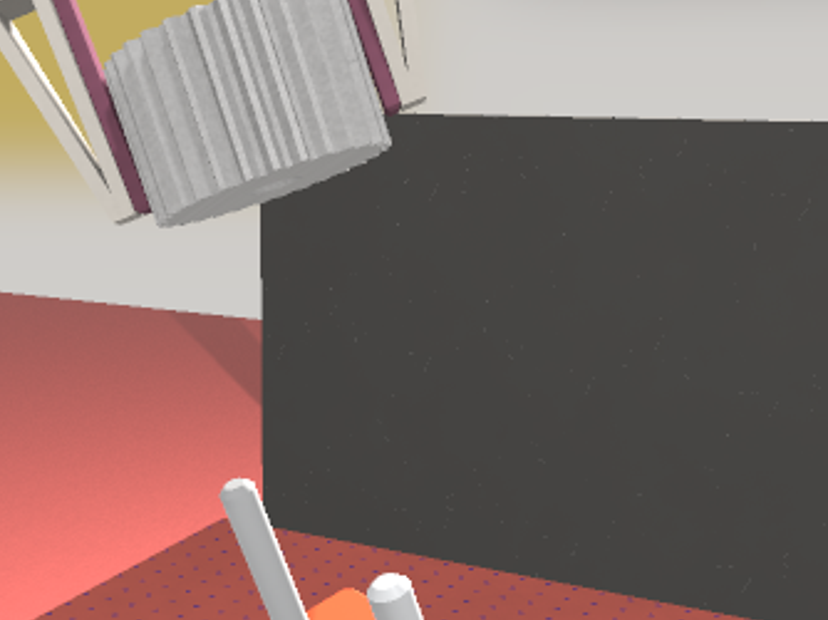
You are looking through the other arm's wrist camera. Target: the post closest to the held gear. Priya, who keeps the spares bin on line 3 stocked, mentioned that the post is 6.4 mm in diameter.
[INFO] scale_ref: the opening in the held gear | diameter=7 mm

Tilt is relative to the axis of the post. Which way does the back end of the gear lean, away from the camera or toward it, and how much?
Away from the camera, 19.2 degrees.
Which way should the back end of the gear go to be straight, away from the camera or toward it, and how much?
Toward the camera, 19.2 degrees.
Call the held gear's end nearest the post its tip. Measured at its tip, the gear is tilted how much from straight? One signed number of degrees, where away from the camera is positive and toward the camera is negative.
-19.2°
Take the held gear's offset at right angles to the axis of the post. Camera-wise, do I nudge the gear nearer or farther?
nearer
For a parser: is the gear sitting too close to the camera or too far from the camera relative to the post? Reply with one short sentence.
It is too far from the camera.
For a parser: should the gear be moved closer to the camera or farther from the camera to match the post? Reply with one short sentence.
It should be moved closer to the camera.
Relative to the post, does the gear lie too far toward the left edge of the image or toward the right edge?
It lies too far toward the right edge.
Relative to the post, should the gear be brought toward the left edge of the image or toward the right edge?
It should be brought toward the left edge.
